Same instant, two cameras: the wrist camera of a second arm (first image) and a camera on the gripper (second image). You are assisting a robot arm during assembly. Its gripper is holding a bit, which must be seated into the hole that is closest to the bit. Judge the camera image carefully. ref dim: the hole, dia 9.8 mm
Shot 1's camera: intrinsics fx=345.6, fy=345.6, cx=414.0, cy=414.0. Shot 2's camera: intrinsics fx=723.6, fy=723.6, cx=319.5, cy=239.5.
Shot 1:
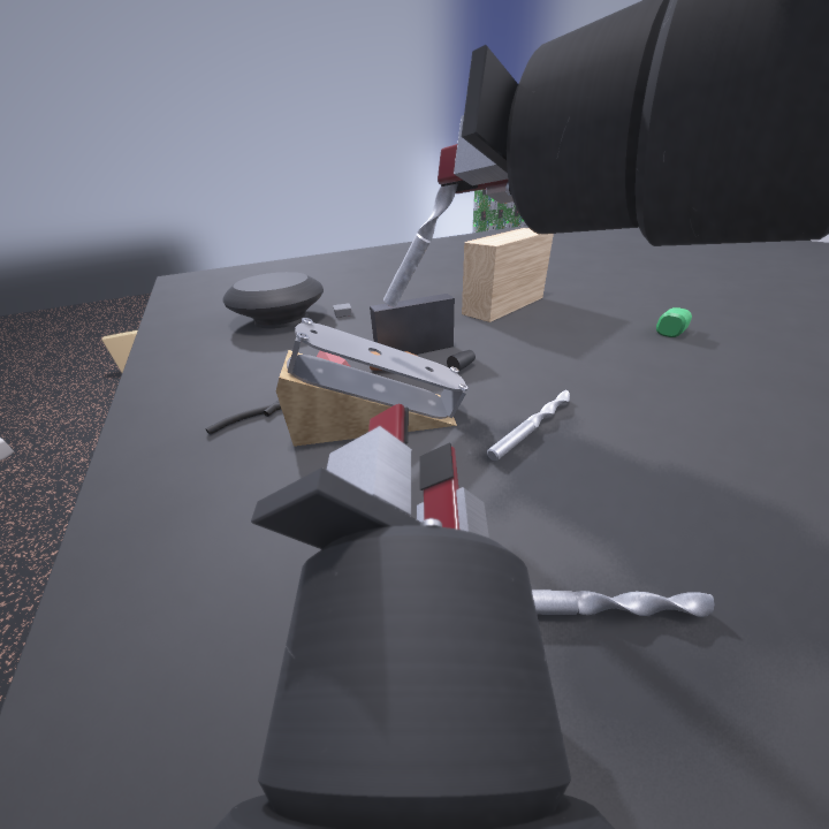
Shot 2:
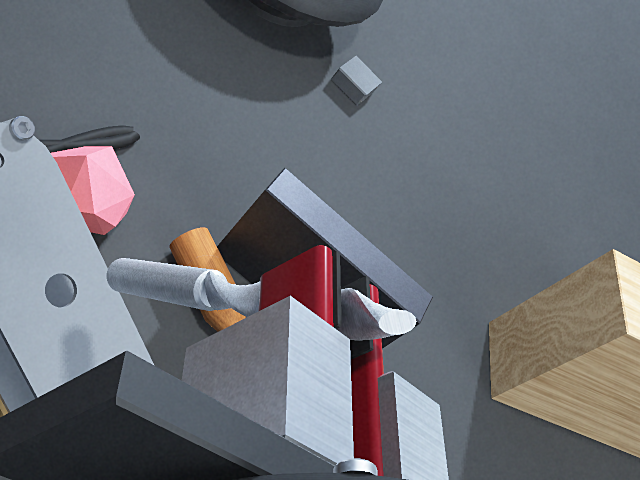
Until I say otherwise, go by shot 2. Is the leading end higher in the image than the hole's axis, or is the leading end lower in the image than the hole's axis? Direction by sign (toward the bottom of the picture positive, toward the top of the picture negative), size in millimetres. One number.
-2.3
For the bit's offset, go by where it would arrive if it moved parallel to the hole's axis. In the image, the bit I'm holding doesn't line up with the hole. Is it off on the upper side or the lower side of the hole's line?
upper
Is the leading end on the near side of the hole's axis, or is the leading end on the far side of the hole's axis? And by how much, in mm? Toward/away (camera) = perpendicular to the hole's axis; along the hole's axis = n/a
0.4 mm to the near side
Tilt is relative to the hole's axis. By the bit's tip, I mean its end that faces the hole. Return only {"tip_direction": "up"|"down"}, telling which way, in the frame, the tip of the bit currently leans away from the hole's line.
{"tip_direction": "up"}
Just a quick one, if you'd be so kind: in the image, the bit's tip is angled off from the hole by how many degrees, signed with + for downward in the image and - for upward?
-7.7°
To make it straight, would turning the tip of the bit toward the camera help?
Yes
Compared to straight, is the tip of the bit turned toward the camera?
No
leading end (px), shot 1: [389, 303]
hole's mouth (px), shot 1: [375, 351]
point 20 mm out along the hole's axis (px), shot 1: [385, 324]
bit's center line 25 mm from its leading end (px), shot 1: [408, 266]
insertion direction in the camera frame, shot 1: [-0.39, 0.79, 0.48]
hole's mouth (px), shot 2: [61, 290]
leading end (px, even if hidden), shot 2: [121, 274]
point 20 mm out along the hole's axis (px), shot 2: [97, 286]
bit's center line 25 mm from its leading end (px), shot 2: [170, 283]
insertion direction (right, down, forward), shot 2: [-0.73, 0.10, 0.68]
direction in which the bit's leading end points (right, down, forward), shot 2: [-0.66, -0.04, 0.75]
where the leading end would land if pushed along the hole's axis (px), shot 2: [59, 282]
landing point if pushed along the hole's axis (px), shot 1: [371, 350]
